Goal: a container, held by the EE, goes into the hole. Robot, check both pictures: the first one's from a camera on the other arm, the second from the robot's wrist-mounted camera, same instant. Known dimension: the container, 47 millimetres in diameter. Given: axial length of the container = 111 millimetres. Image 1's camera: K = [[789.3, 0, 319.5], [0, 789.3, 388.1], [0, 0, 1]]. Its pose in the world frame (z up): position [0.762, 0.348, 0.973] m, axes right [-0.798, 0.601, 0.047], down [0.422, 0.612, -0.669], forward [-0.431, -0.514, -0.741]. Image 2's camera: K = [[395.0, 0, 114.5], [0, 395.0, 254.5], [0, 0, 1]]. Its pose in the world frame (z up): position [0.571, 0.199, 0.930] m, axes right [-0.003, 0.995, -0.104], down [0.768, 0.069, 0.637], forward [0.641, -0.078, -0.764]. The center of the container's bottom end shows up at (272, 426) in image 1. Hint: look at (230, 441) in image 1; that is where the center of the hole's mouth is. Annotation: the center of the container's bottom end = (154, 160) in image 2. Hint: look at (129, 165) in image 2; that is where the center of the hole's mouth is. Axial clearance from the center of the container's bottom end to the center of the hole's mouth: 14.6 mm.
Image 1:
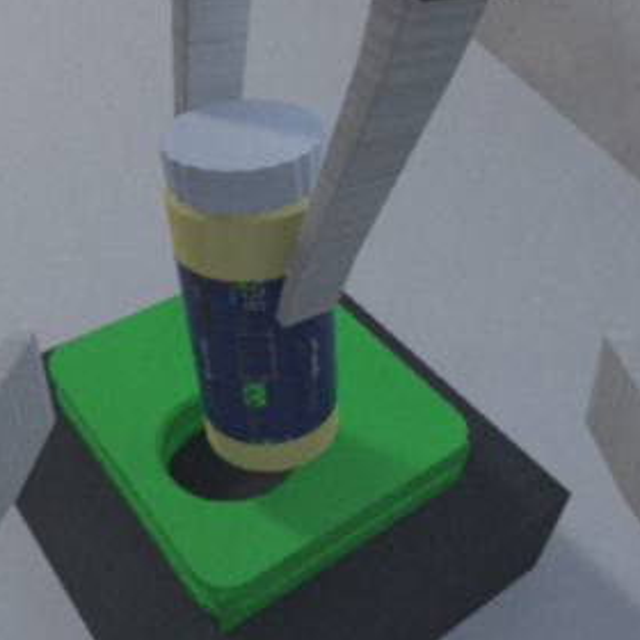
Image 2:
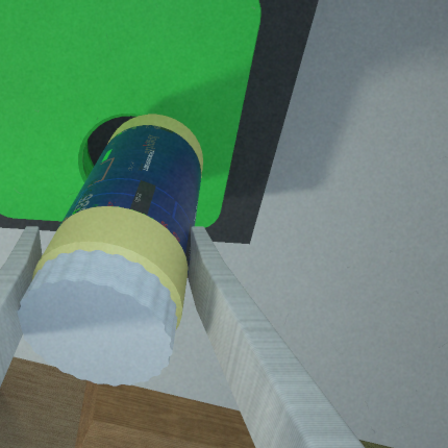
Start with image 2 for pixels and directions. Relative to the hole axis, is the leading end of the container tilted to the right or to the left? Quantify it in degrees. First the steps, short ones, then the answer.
Leading end at (154, 160)
50 mm back along its center line: (134, 217)
If it were straight, that would be at (150, 219)
The difference has a component of 16.3 px to the left
At about 2.56 px/mm, that's 16.3 / 2.56 = 6.4 mm
Its back end leans asin(6.4 / 50) = 7° that way, so its leading end points to the right
=> Right, 7°
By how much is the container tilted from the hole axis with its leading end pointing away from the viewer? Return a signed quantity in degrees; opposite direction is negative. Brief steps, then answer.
If it were straight, the container would be seen about 26° from end-on
It's seen about 27° from end-on
Its back end leans 27 - 26 = 1° away from the viewer, so its leading end points toward the viewer
=> -1
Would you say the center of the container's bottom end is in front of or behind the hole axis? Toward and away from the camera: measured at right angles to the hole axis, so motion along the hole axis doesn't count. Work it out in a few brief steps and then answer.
Image 2: leading end at (154, 160), hole at (129, 165)
Image 1: leading end at (272, 426), hole at (230, 441)
Let g be the gap along the axis, d the offset away from image 2's camera, and s the offset to the right in image 2
s ≈ 12.1 mm
In image 2 it looks -4.0 mm out along the axis: 0.46 g + 0.89 d - 0.05 s = -4.0
In image 1 it looks 4.5 mm out along the axis: 0.62 g - 0.35 d - 0.7 s = 4.5
Solving: g = 14.5 mm, d = -11.3 mm
=> In front
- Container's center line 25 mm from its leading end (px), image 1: (267, 373)
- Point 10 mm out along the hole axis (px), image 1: (229, 424)
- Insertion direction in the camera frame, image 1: [-0.05, 0.67, 0.74]
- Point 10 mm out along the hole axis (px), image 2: (128, 174)
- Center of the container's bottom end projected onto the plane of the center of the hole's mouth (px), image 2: (154, 147)
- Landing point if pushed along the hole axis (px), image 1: (272, 450)
